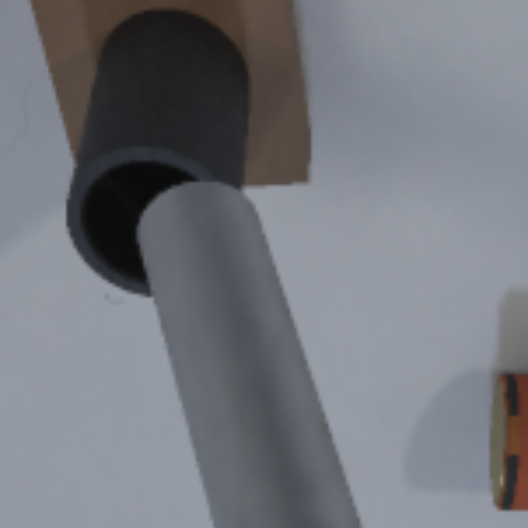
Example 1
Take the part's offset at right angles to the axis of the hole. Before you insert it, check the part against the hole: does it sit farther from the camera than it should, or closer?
Closer
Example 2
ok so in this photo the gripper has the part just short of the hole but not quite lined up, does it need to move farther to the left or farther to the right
farther to the left
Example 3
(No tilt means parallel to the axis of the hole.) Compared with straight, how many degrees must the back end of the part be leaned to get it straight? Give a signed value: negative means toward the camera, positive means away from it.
-5°
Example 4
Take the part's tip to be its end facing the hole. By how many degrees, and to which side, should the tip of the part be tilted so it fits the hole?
15° to the right
